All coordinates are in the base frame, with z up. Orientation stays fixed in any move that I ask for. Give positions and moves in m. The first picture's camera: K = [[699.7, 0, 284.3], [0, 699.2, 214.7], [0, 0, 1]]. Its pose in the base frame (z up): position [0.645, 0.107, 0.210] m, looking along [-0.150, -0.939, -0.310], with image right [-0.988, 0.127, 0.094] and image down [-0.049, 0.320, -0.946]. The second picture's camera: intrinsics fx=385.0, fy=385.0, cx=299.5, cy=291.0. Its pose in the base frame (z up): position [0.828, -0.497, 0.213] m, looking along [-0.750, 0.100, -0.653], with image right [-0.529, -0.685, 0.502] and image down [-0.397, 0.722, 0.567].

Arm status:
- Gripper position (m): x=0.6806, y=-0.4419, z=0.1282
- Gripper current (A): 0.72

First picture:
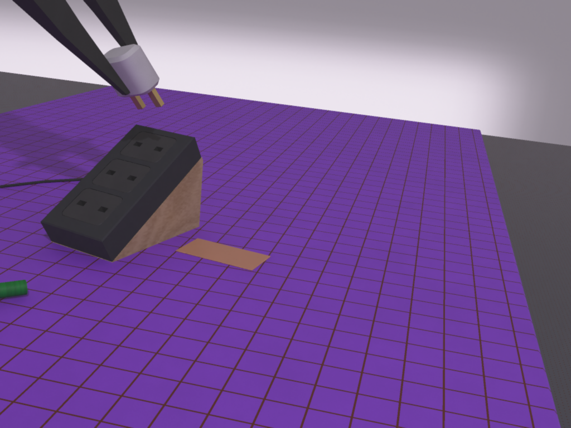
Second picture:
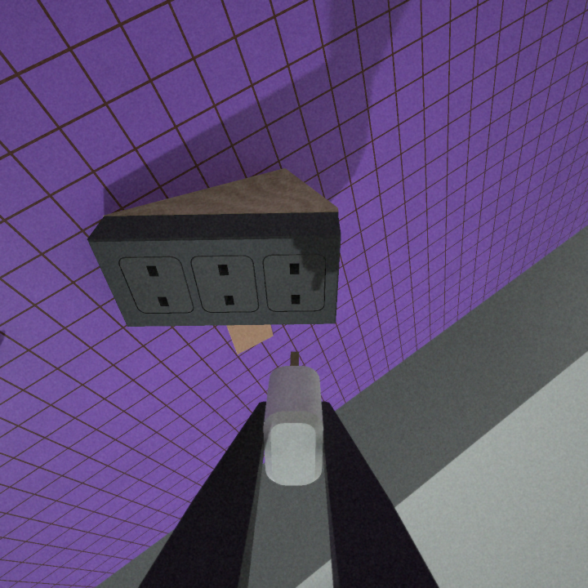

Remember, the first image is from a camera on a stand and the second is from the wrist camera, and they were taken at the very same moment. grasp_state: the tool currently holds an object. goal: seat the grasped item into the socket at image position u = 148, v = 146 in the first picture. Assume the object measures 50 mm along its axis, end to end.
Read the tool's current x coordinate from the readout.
0.6806
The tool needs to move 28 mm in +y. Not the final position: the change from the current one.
x=0.0000, y=0.0280, z=0.0000
